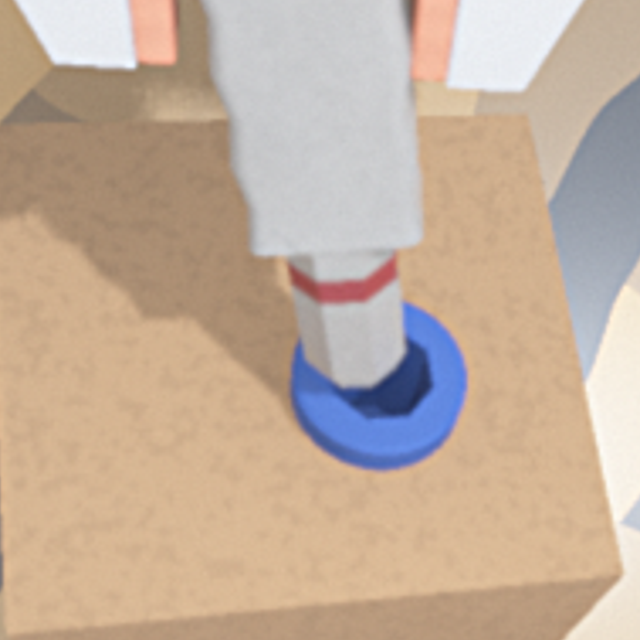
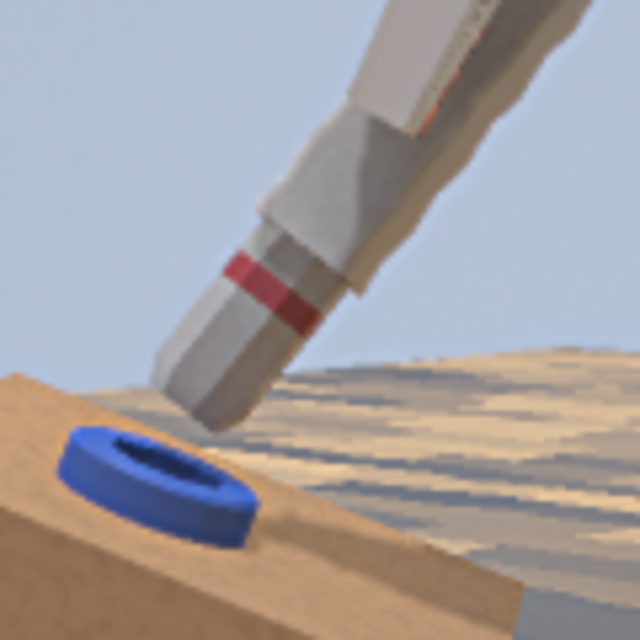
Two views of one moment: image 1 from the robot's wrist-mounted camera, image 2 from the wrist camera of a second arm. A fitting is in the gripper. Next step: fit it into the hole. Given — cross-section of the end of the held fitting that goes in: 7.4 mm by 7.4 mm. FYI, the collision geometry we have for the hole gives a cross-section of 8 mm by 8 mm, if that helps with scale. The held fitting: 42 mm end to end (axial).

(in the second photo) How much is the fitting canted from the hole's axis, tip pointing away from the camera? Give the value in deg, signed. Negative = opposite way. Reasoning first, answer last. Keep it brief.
If it were straight, the fitting would be seen about 81° from end-on
It's seen about 88° from end-on
Its rear end leans 88 - 81 = 7° further from the camera, so its tip points nearer to the camera
Answer: -7
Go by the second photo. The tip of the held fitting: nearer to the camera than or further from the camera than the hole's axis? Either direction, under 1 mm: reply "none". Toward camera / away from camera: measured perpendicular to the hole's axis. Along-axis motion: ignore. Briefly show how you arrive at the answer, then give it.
The second photo: tip at x=182, y=409, hole at x=168, y=463
The first photo: tip at x=357, y=358, hole at x=381, y=371
Let g be the gap along the axis, d the offset away from the second photo's camera, and s the offset to the right in the second photo
s ≈ -0.5 mm
In the second photo it looks 4.0 mm out along the axis: 0.98 g + 0.18 d = 4.0
In the first photo it looks -2.0 mm across the axis (right is positive): -0.89 d - 0.45 s = -2.0
Solving: g = 3.6 mm, d = 2.5 mm
Answer: further
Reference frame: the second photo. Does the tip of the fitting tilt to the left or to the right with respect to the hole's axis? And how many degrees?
17° left
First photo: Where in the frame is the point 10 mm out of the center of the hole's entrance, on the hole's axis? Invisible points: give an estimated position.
x=397, y=303
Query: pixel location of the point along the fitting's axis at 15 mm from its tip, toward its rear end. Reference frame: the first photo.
x=334, y=197
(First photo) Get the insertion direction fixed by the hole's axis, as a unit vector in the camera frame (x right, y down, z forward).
[-0.15, 0.32, 0.93]
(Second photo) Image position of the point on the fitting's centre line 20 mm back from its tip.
x=359, y=188
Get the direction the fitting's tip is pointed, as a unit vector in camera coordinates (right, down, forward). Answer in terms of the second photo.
[-0.62, 0.78, -0.04]
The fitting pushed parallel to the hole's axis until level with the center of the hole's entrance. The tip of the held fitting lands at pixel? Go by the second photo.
x=164, y=455
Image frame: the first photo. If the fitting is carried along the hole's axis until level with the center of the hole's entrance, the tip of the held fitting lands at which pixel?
x=352, y=381
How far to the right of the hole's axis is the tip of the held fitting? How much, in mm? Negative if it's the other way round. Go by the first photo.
-2.0
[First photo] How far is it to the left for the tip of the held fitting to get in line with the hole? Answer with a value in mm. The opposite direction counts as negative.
-2.0
